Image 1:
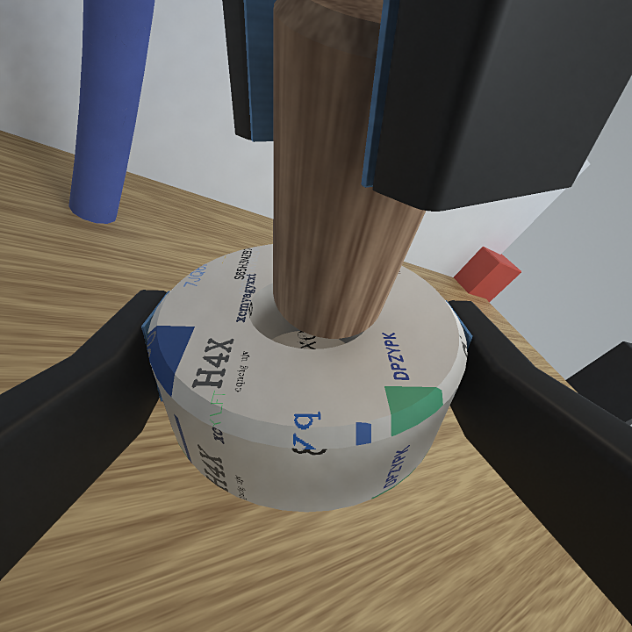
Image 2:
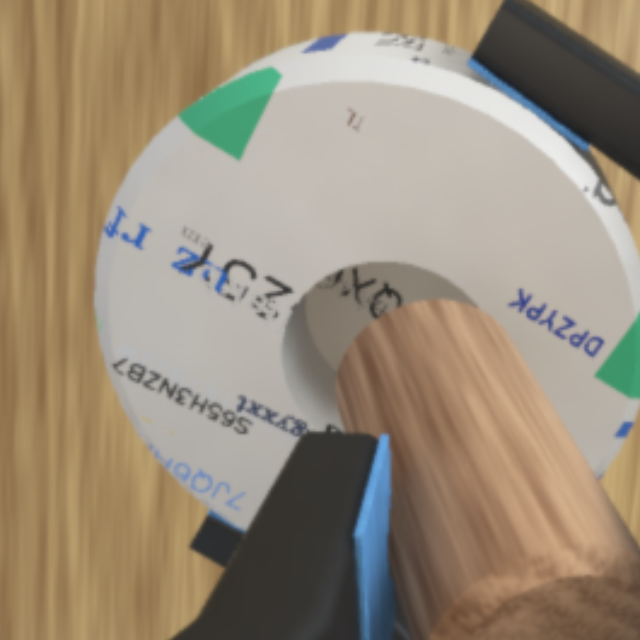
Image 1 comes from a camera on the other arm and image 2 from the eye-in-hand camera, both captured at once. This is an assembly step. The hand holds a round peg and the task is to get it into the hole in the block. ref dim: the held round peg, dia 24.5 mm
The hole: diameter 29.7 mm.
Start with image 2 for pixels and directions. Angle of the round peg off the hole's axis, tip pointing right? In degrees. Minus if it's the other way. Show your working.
Tip at [426, 376]
30 mm back along its center line: [491, 518]
If it were straight, that would be at [410, 497]
The difference has a component of 84.6 px right
At about 9.3 px/mm, that's 84.6 / 9.3 = 9.1 mm
Its rear end leans asin(9.1 / 30) = 18° that way, so its tip points left
=> -18

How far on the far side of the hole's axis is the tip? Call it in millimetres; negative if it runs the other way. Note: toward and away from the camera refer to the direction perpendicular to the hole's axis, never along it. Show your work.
Image 2: tip at [426, 376], hole at [392, 366]
Image 1: tip at [327, 296], hole at [310, 307]
Let g be the gap along the axis, d the offset away from image 2's camera, and s the offset to the right in image 2
s ≈ 4.7 mm
In image 2 it looks 0.3 mm out along the axis: 0.42 g + 0.9 d - 0.04 s = 0.3
In image 1 it looks 2.7 mm out along the axis: 0.81 g - 0.23 d - 0.54 s = 2.7
Solving: g = 5.8 mm, d = -2.2 mm
=> -2.2

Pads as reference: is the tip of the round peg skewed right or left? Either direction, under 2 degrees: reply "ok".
Left

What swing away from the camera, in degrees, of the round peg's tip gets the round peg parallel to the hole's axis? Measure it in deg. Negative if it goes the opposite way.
4

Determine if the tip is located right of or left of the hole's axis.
Right

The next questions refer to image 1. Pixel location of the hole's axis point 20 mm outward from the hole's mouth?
[314, 230]

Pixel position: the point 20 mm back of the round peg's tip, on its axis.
[342, 227]

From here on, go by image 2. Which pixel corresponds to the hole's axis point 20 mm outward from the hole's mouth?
[377, 435]

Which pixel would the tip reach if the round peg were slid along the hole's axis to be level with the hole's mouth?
[428, 358]

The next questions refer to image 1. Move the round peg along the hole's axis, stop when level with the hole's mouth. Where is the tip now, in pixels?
[325, 317]

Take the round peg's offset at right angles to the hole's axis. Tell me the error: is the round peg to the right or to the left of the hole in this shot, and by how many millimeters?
To the right, 3.9 millimeters

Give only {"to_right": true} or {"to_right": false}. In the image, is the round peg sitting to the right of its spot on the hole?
{"to_right": true}
